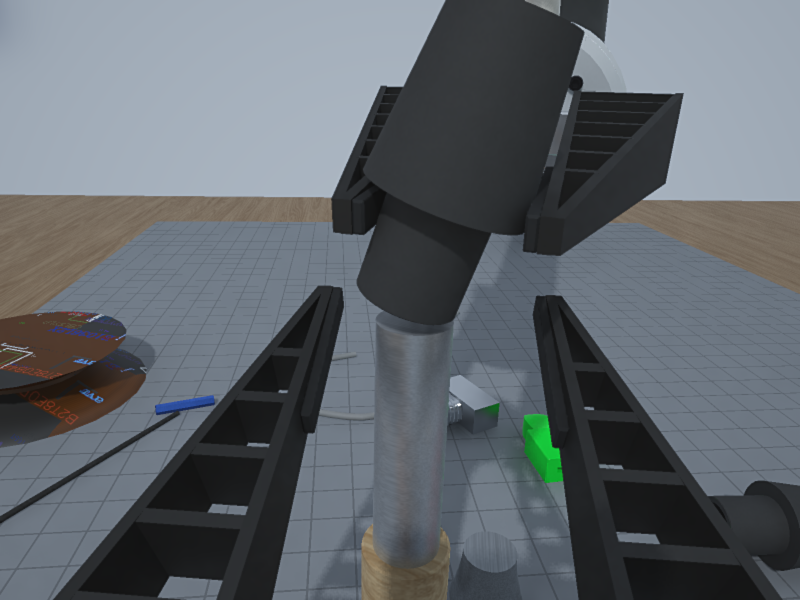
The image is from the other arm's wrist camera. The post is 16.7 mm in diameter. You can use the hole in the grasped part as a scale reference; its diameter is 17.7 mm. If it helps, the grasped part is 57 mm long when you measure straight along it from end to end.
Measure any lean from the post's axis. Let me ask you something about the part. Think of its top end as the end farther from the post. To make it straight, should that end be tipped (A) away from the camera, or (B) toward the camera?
A
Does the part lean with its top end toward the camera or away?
toward
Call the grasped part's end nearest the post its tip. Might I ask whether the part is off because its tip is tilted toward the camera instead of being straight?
No
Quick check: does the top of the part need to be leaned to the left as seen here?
Yes.
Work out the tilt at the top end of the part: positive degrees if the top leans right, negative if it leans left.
+18°
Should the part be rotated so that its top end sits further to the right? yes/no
no
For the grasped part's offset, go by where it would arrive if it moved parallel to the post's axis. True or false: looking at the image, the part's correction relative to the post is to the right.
True
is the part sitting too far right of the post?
no
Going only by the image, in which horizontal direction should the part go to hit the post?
Rightward
